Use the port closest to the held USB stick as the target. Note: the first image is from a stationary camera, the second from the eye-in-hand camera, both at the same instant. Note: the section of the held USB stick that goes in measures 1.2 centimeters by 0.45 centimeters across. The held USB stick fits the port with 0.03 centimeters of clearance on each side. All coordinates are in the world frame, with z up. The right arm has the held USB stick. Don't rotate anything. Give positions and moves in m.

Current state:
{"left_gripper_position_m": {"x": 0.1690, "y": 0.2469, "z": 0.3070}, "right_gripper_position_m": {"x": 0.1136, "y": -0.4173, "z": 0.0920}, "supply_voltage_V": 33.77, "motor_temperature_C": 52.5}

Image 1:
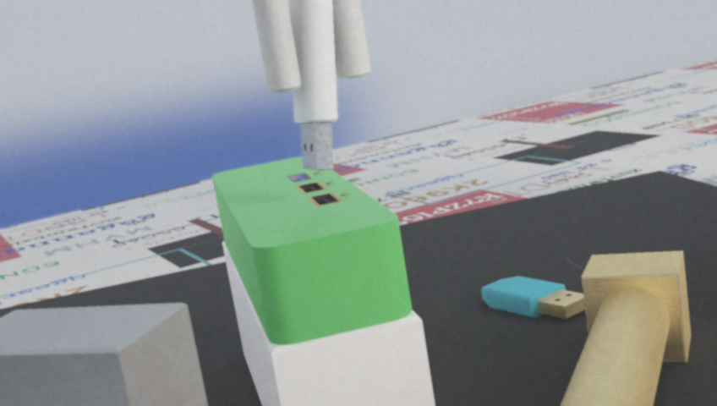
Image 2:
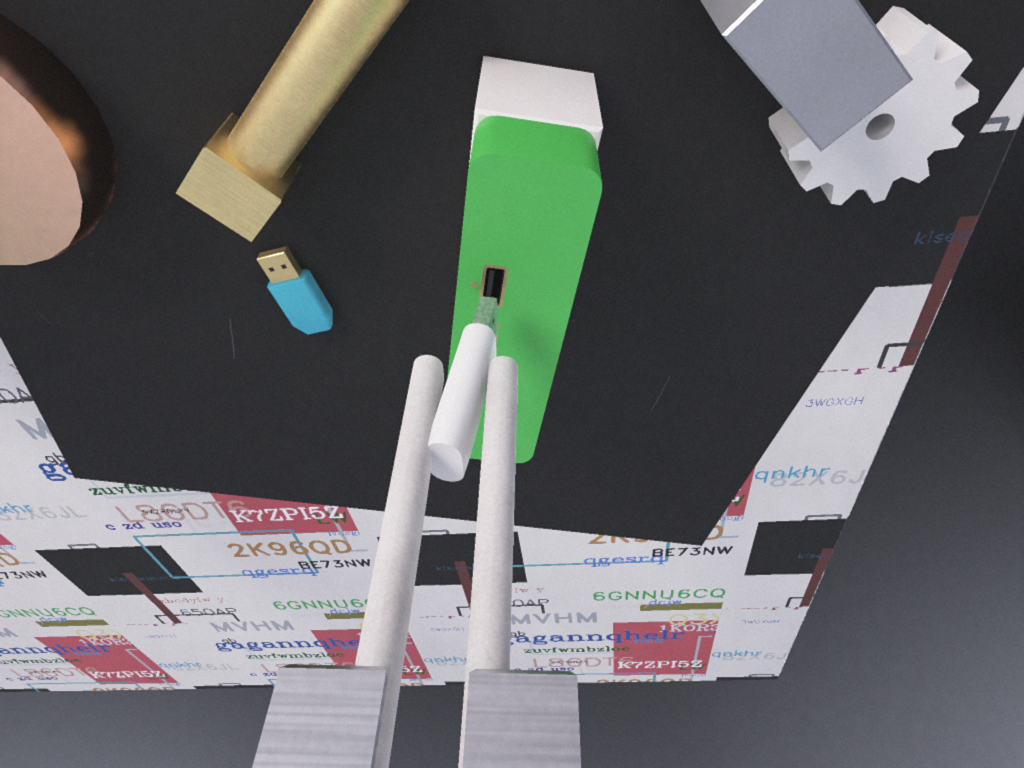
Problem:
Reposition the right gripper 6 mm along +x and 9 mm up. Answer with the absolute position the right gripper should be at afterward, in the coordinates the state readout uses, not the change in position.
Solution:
{"x": 0.1196, "y": -0.4173, "z": 0.1010}

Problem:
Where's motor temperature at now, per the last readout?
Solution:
52.5 C
